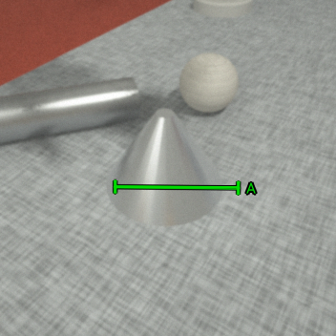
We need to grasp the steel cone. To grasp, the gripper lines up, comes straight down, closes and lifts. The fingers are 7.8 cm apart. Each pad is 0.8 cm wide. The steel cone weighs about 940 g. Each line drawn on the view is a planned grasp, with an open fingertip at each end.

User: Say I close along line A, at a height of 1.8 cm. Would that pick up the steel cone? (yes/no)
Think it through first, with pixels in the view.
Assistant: Open fingertips: [115, 186] and [238, 187]
Way in: clear.
The fingers overlap it by 1.6 cm from their tips.
They meet a corner or a slope.
That's too steep for friction to hold.
Answer: no
